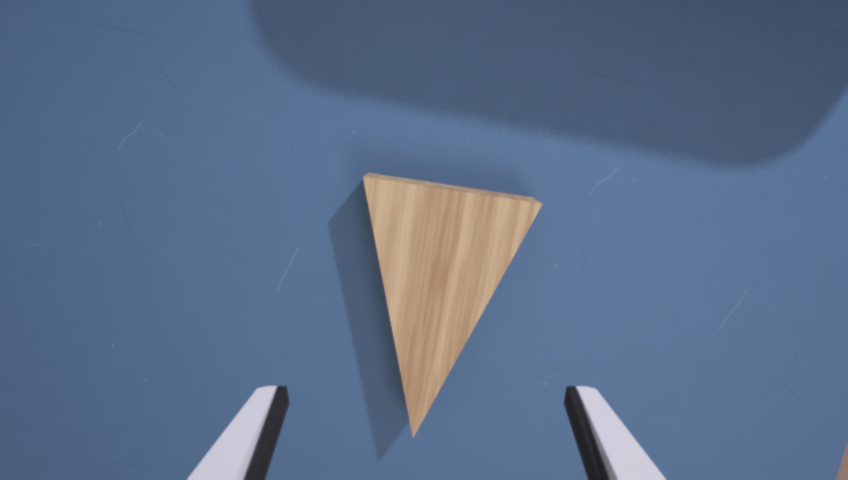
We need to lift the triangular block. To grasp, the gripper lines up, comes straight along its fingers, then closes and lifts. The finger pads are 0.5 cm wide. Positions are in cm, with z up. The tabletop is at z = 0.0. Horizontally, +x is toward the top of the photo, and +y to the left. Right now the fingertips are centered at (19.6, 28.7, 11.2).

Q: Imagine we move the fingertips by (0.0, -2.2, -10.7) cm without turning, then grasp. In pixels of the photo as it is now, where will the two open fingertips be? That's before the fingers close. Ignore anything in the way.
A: (406, 262) and (547, 262)

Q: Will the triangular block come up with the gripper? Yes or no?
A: No

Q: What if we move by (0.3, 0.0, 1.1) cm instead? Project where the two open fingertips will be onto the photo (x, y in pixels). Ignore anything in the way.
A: (273, 407) and (580, 407)

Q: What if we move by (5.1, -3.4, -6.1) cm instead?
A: (438, 146) and (629, 145)

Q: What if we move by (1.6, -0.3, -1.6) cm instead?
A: (314, 297) and (562, 297)

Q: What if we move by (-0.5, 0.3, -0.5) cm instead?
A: (282, 401) and (543, 401)

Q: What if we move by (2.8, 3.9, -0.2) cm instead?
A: (96, 267) and (381, 267)

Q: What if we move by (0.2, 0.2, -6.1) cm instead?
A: (331, 295) and (510, 295)

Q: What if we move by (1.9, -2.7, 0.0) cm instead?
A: (411, 311) and (698, 311)
